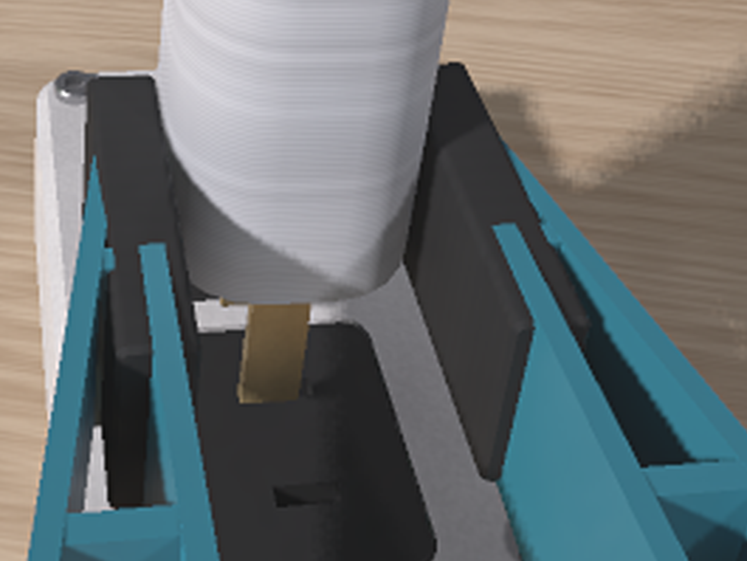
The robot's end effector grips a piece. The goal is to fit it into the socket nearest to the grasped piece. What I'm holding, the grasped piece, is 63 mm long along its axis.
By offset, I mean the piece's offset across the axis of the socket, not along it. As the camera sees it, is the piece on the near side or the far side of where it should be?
the far side

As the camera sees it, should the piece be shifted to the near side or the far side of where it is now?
the near side

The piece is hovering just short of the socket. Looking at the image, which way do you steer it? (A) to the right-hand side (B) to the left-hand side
A

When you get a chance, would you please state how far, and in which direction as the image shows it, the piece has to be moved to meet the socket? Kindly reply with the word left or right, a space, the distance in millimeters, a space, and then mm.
right 5.3 mm

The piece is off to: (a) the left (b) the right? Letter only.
a
